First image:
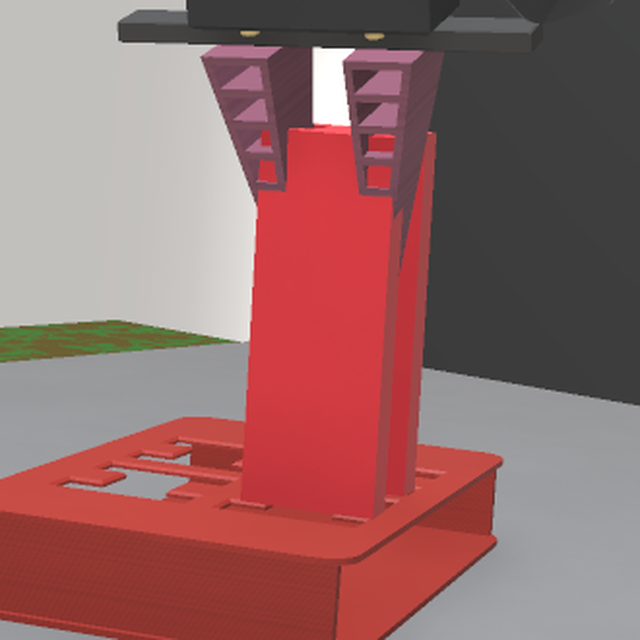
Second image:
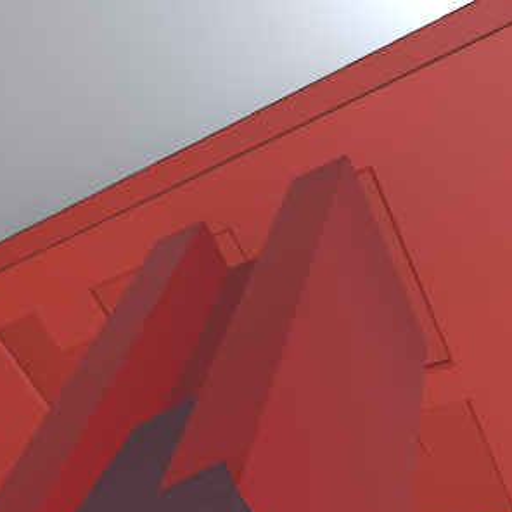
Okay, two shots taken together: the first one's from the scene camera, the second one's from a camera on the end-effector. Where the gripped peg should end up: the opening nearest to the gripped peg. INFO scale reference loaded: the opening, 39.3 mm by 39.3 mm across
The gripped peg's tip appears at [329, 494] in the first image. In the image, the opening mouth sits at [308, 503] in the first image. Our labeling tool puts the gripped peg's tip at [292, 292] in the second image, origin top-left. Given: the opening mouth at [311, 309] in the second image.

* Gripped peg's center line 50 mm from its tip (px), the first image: [340, 314]
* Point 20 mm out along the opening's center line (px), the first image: [313, 431]
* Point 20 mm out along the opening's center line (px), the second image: [289, 368]
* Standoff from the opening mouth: 3.1 mm
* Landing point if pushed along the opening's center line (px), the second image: [296, 284]
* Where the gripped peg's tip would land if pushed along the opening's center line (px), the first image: [328, 506]
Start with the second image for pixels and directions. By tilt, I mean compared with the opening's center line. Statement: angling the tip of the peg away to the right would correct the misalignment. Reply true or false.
true
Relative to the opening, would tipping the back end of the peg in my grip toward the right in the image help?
No
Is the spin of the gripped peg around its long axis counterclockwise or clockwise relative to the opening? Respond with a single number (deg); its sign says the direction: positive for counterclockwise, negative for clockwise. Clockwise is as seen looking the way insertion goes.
-1
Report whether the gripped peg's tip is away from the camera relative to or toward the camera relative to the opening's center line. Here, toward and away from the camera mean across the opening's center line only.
Toward
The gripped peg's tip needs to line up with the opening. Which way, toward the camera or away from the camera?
Away
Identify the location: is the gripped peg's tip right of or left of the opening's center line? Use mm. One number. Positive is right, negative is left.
-4.5
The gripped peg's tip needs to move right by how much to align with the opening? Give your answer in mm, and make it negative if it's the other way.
4.5
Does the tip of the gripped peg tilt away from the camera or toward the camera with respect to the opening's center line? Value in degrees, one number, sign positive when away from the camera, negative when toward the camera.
2
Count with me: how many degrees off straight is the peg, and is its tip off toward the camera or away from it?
2 degrees, away from the camera.
